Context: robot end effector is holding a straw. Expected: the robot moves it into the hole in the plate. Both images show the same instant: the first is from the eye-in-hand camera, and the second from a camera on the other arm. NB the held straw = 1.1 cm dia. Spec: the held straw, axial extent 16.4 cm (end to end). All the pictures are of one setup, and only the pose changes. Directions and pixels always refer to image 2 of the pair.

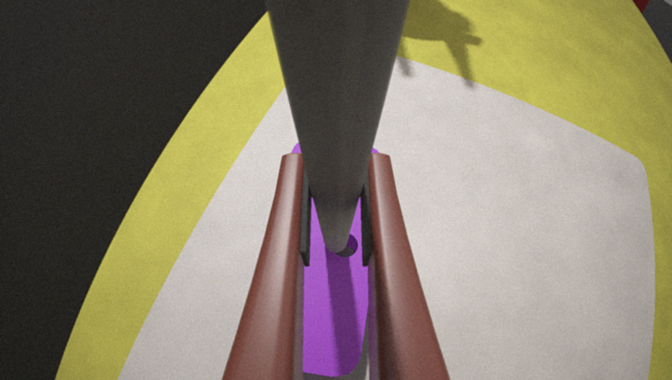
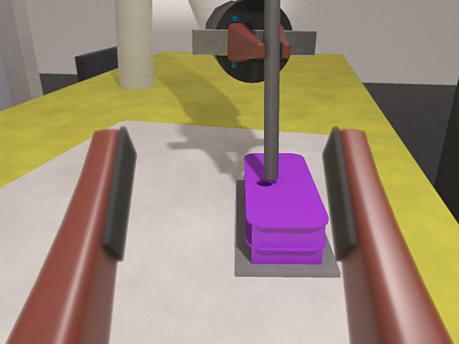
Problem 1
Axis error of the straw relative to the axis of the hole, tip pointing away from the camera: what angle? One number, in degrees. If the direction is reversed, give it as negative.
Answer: -12.9
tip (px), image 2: (271, 178)

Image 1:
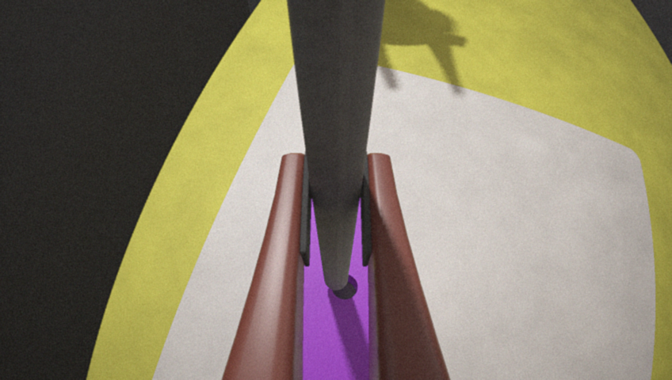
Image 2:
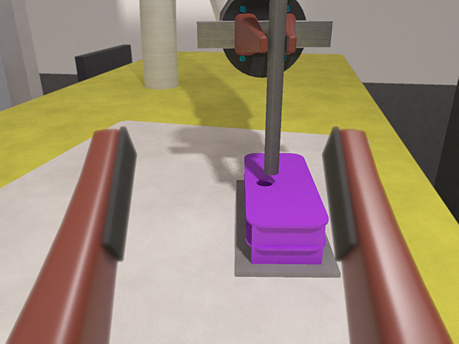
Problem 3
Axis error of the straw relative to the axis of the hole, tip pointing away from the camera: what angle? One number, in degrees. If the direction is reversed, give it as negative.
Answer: 0.0
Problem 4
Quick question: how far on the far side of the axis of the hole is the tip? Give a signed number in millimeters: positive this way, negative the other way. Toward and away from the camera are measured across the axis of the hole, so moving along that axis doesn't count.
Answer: -1
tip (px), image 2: (271, 172)

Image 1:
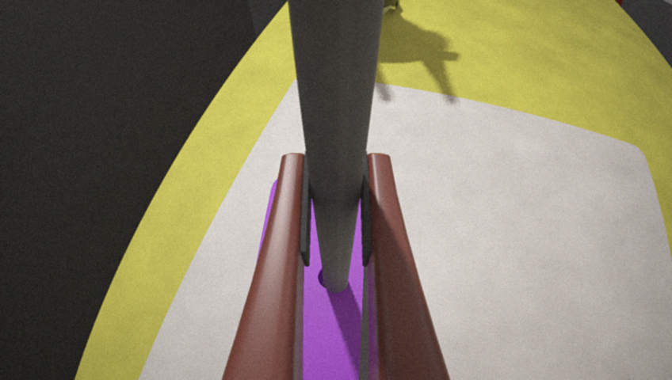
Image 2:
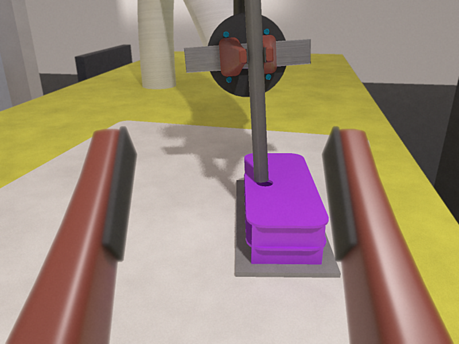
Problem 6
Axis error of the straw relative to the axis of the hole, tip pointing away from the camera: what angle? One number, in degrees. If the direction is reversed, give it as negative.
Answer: -6.9
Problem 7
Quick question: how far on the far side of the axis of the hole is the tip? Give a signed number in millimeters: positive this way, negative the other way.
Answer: 2
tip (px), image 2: (261, 180)
